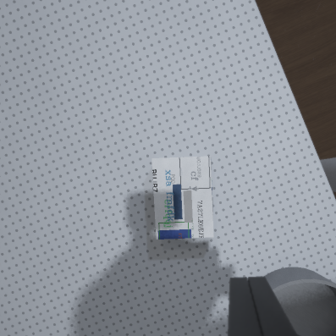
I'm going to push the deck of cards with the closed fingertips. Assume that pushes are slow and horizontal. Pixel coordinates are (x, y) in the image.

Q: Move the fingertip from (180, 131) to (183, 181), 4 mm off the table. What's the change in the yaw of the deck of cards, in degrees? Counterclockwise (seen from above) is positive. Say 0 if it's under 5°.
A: 0
